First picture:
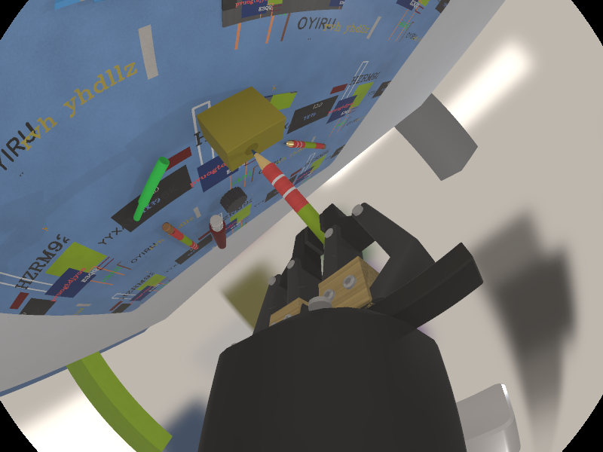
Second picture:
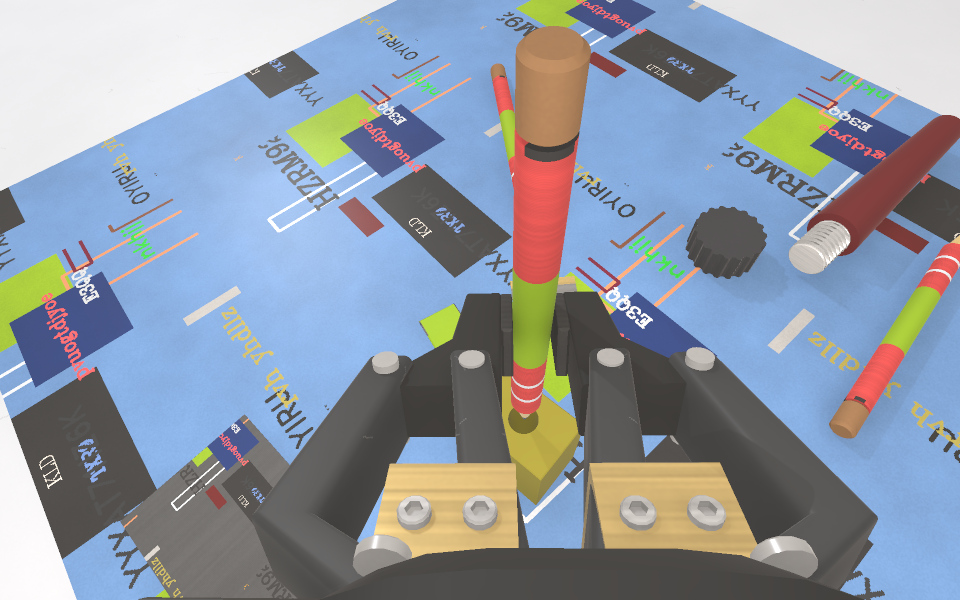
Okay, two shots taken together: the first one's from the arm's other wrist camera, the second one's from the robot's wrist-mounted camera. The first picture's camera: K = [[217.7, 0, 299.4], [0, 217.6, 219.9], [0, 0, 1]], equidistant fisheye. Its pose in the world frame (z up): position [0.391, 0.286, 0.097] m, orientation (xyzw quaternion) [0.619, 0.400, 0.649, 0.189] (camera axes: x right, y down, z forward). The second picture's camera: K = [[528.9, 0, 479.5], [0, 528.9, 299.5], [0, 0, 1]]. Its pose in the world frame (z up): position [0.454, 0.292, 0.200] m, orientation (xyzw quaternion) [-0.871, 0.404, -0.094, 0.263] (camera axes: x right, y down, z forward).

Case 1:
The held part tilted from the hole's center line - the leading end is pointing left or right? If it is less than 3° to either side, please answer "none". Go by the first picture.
none
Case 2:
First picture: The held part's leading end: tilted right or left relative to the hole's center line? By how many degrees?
0°
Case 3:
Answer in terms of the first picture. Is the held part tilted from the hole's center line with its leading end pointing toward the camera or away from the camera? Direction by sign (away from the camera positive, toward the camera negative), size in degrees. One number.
0
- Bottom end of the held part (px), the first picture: (251, 150)
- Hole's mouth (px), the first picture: (251, 149)
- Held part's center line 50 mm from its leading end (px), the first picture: (307, 213)
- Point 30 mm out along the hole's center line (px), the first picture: (283, 185)
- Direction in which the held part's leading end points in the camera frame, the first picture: [-0.65, -0.76, 0.08]
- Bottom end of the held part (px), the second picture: (524, 418)
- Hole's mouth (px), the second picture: (523, 419)
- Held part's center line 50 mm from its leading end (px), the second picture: (530, 345)
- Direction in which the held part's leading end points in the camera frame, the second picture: [0.04, 0.54, 0.84]
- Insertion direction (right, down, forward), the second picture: [0.05, 0.53, 0.84]
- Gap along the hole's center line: 0.0004 m
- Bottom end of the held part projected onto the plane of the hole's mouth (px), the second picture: (524, 418)
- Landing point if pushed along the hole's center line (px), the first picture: (251, 149)
